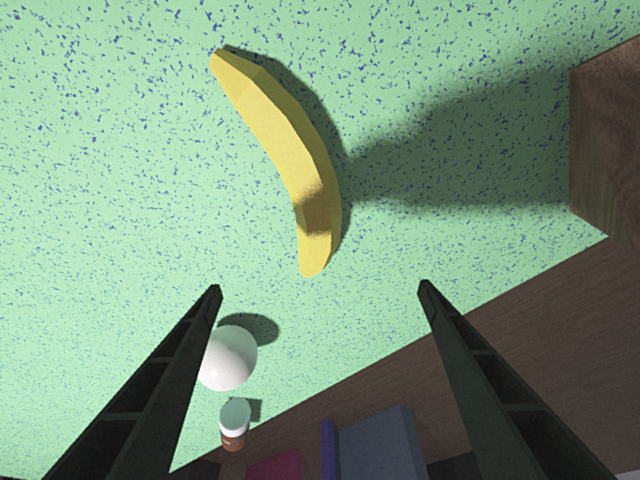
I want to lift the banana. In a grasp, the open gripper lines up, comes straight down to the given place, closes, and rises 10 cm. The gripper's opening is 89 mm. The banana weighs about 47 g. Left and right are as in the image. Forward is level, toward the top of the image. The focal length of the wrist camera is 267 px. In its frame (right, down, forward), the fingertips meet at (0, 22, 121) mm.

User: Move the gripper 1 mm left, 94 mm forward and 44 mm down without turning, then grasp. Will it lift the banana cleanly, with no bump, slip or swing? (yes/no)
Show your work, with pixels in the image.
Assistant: Open fingertips: (198, 33) and (430, 29)
Their height above the table: 15 mm
Way in: clear.
Between the pads: nothing. They close 8 mm to the side of it.
Answer: no

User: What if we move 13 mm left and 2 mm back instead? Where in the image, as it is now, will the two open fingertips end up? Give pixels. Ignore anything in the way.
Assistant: (194, 293) and (389, 289)

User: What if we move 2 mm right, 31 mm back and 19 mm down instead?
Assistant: (245, 304) and (399, 301)

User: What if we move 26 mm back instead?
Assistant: (232, 327) and (407, 323)

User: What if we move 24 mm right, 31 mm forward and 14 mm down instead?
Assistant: (271, 214) and (478, 210)

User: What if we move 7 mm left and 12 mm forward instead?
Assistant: (200, 271) and (408, 266)

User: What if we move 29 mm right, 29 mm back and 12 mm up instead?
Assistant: (288, 350) and (472, 345)

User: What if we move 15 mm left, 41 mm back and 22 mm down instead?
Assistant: (222, 311) and (368, 308)
